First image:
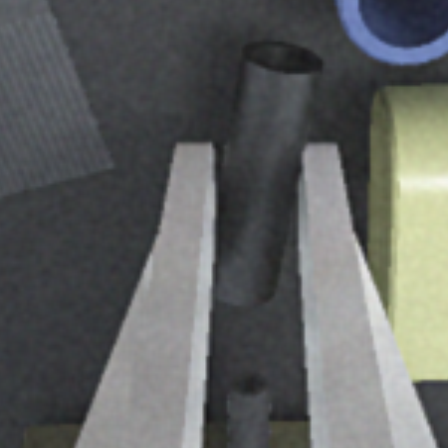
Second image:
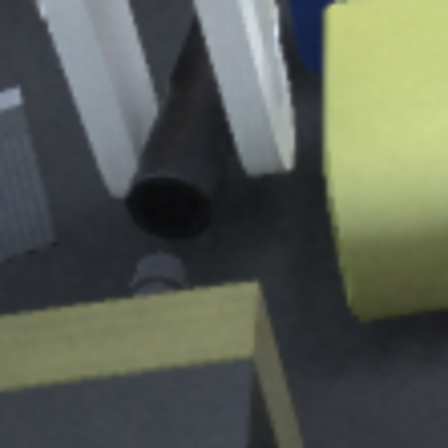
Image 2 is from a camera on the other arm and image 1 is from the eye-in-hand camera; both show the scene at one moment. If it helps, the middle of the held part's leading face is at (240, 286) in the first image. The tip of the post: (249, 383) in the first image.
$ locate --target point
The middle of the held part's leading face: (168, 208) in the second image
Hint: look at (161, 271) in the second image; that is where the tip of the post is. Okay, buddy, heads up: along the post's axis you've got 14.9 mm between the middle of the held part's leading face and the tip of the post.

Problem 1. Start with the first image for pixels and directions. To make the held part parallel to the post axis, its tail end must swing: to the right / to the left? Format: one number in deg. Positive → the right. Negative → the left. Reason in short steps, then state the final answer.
Leading end at (240, 286)
30 mm back along its center line: (276, 93)
If it were straight, that would be at (240, 91)
The difference has a component of 35.5 px to the right
At about 8.04 px/mm, that's 35.5 / 8.04 = 4.4 mm
Its tail end leans asin(4.4 / 30) = 8° that way, so its leading end points to the left
=> -8
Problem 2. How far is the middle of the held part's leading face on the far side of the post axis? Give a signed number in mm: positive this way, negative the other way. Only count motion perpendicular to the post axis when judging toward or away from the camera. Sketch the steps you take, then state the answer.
The first image: leading end at (240, 286), post at (249, 383)
The second image: leading end at (168, 208), post at (161, 271)
Let g be the gap along the axis, d the offset away from the first image's camera, and s the offset to the right in the first image
s ≈ -1.4 mm
In the first image it looks 13.4 mm out along the axis: 0.74 g + 0.67 d = 13.4
In the second image it looks 7.1 mm out along the axis: 0.66 g - 0.7 d + 0.25 s = 7.1
Solving: g = 15.0 mm, d = 3.5 mm
=> 3.5
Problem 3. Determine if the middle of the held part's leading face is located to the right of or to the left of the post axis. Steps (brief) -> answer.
Leading end at (240, 286), post at (249, 383)
Gap along the axis ≈ 14.9 mm
Pushed straight on, it lands at (239, 367)
Its miss has a component of 9.7 px to the left
Scale that way ≈ 6.89 px/mm
Offset = 9.7 / 6.89 = 1.4 mm
=> left
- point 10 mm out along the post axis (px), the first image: (249, 329)
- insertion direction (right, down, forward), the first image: [-0.02, 0.87, 0.49]
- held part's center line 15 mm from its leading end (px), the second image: (198, 125)
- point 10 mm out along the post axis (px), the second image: (169, 211)
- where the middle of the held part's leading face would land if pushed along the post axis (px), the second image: (156, 297)
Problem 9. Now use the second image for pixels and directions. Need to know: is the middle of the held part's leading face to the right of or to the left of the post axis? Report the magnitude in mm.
0.2 mm left
